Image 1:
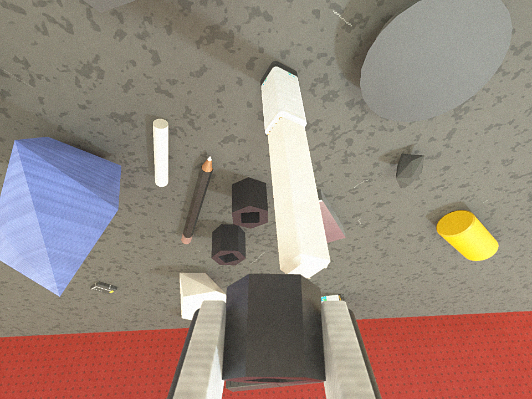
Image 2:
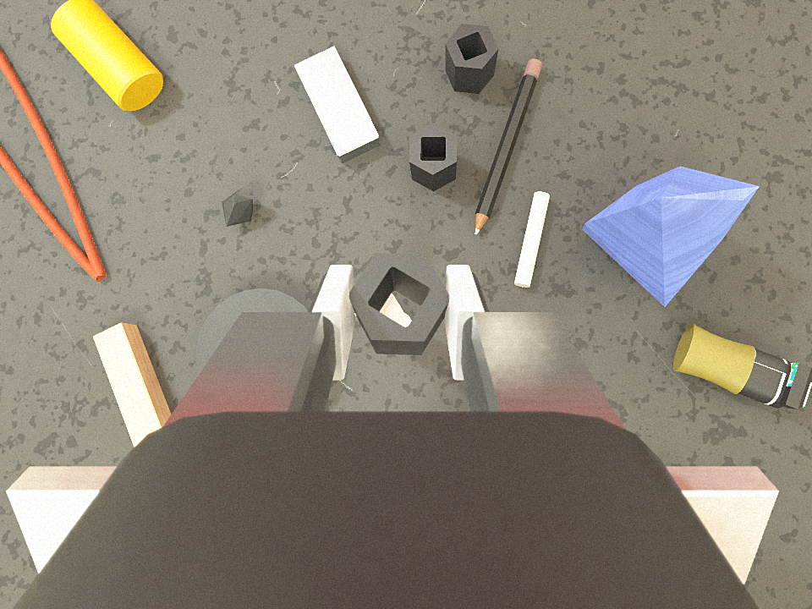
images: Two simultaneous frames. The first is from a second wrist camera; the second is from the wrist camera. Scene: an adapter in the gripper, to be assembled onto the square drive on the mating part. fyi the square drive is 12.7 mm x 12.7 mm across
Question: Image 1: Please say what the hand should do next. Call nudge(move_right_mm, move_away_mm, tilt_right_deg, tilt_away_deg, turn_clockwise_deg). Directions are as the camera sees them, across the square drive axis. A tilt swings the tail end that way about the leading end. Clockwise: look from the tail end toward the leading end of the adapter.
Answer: nudge(10.7, 7.2, 4, -6, 0)

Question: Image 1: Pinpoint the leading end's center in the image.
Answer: (273,286)

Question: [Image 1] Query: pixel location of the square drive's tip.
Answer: (305,270)

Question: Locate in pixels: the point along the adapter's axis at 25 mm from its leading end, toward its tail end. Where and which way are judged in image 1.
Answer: (273,378)

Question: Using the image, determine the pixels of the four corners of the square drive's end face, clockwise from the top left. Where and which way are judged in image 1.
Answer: (284,274), (301,261), (327,267), (309,279)

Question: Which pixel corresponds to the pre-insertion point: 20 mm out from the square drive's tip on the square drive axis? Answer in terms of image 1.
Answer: (314,332)

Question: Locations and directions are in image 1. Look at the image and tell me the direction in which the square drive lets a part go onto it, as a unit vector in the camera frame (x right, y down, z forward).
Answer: [-0.06, -0.79, 0.61]

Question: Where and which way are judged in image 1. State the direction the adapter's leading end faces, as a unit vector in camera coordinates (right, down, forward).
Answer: [0.01, -0.86, 0.52]

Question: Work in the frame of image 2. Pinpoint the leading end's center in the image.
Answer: (400,316)

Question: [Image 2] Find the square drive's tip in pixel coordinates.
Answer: (368,301)

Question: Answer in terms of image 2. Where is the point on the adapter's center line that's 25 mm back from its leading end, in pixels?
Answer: (399,296)

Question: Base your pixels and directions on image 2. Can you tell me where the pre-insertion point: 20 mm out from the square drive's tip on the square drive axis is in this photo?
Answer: (359,291)

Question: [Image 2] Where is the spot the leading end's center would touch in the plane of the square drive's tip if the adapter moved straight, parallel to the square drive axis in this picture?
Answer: (401,319)

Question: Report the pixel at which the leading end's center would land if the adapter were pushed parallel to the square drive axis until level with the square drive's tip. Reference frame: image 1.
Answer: (271,264)

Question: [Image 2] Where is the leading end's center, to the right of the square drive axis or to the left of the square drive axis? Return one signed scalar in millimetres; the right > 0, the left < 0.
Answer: +11

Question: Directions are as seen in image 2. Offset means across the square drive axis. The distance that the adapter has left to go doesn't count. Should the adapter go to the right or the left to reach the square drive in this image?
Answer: The left
